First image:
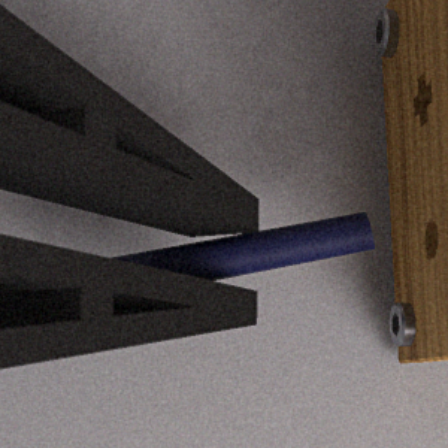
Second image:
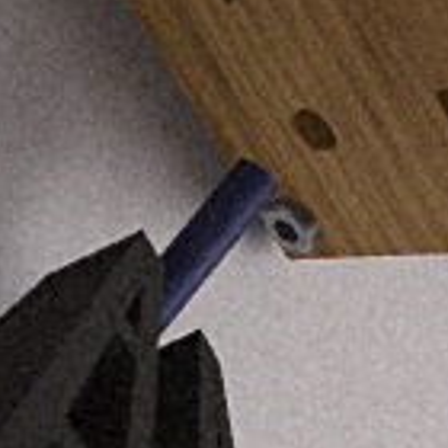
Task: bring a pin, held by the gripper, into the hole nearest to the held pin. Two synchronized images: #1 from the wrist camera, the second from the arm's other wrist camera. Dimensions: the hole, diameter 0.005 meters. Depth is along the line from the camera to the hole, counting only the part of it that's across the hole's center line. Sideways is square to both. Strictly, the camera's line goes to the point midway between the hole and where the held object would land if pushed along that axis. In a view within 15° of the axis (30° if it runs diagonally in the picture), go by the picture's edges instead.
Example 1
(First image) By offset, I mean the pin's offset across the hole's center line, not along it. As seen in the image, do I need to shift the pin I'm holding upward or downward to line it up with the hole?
downward
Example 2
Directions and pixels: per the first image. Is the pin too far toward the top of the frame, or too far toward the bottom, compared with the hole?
Too far toward the top
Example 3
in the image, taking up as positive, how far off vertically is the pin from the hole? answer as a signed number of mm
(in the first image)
+1 mm
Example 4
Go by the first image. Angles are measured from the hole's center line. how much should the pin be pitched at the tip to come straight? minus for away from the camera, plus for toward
-11.2°
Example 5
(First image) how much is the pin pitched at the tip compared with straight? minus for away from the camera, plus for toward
+11.2°
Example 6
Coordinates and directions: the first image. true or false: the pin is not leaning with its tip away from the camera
true
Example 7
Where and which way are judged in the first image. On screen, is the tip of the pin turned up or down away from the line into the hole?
up
